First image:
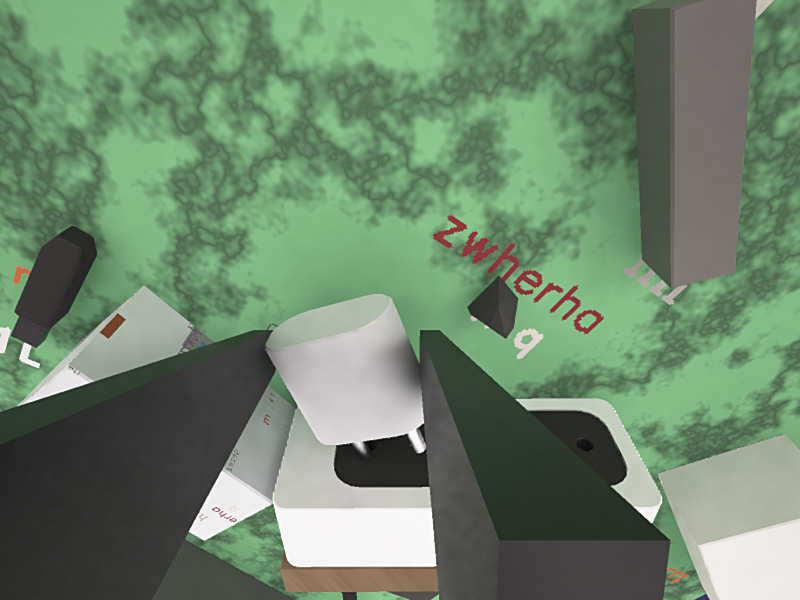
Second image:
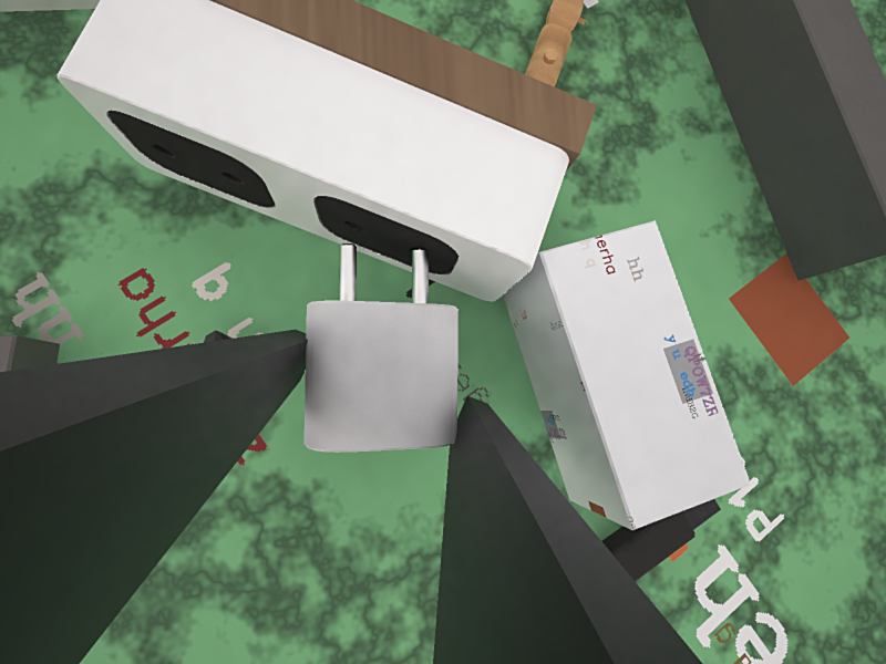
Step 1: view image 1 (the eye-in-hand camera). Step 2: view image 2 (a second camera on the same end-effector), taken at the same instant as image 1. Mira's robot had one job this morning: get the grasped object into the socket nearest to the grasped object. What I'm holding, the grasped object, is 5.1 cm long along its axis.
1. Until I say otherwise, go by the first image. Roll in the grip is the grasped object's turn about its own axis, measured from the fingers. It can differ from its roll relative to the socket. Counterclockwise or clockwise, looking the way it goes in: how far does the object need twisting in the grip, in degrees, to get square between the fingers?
counterclockwise, 11.3 degrees
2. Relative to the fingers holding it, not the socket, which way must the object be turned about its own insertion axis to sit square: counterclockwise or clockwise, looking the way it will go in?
Counterclockwise
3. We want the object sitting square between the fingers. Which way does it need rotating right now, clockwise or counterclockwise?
It needs rotating counterclockwise, by 11.3°.
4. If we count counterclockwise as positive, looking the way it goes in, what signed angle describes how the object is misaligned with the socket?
-10.1°
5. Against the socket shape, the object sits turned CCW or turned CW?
CW
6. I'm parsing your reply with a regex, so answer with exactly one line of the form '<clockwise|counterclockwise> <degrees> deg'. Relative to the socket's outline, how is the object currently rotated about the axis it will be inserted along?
clockwise 10.1 deg
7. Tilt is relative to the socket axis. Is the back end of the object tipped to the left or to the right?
left
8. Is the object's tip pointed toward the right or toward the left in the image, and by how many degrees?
Toward the right, 20.1°
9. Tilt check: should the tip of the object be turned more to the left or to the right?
left
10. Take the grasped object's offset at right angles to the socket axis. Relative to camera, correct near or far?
Far
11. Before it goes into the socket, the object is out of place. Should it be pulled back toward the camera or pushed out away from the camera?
Pushed out
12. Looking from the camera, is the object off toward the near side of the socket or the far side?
Near side
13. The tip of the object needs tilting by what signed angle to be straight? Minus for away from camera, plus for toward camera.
-7.2°
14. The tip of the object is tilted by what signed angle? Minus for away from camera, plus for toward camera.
+7.2°
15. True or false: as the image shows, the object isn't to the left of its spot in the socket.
False
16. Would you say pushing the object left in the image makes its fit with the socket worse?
Yes
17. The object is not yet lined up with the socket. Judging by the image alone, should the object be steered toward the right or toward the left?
Toward the right
